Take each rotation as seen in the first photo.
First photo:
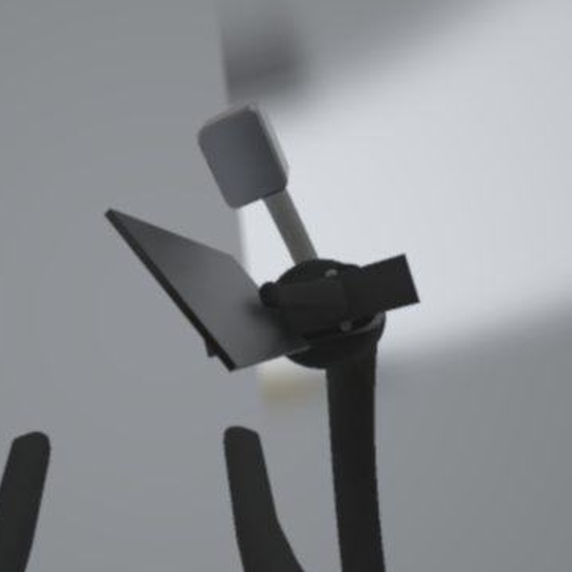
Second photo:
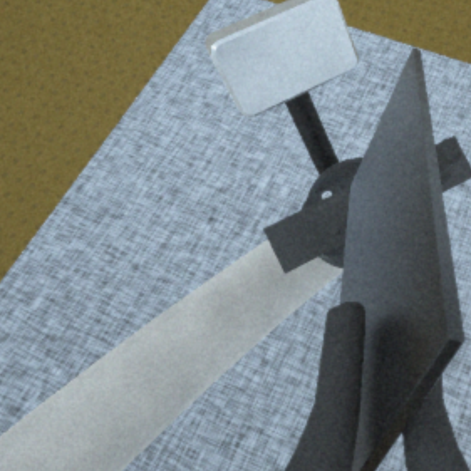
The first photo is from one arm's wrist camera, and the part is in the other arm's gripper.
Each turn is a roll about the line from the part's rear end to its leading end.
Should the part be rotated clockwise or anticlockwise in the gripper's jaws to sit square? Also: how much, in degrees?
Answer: 25 deg clockwise

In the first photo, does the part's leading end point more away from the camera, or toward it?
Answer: Toward

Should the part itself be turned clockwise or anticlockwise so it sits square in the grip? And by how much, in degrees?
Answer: 25 deg clockwise
